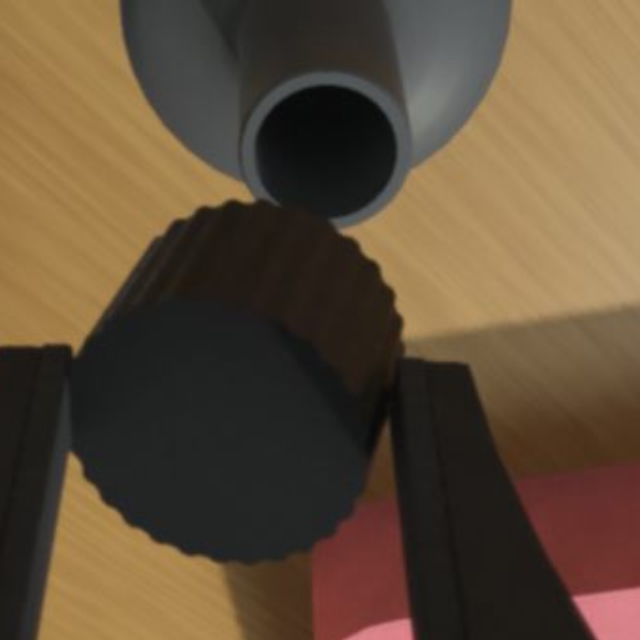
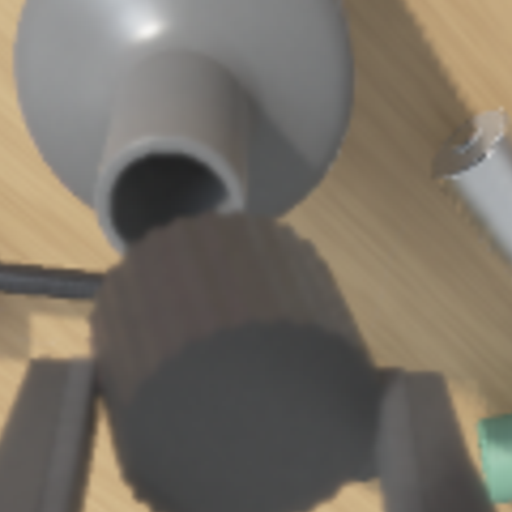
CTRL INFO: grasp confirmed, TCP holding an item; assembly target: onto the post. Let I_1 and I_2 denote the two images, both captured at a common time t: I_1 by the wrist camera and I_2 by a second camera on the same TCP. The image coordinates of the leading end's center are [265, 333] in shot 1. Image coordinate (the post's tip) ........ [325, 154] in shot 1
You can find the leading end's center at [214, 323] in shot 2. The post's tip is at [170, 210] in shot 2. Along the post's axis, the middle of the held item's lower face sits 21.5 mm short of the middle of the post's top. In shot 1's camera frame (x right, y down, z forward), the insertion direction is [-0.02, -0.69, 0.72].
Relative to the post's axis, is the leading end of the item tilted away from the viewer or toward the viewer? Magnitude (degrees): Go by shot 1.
Away, 4 degrees
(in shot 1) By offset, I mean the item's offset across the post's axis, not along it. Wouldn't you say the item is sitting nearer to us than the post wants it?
No
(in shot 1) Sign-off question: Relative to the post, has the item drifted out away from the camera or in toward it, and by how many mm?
Out away from the camera, 1.8 mm
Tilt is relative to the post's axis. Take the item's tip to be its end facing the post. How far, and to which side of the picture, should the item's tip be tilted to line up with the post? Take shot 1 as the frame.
13° to the left
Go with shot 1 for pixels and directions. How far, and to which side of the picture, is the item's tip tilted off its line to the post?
13° to the right
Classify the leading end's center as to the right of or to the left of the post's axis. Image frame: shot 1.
Left
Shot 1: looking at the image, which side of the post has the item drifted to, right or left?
left
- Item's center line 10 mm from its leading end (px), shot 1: [226, 414]
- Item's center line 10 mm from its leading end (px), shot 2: [244, 408]
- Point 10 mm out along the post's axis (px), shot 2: [163, 267]
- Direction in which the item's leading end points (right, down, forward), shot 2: [-0.25, -0.71, 0.65]
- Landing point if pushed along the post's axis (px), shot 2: [222, 189]
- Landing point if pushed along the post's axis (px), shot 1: [265, 177]
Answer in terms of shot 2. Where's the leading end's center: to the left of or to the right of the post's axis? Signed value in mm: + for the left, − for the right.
-4.3
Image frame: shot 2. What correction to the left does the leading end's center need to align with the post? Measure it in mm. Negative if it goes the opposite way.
4.3
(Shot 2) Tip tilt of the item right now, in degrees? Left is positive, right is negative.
+14°
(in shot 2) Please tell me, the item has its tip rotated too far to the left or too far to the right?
Too far to the left.
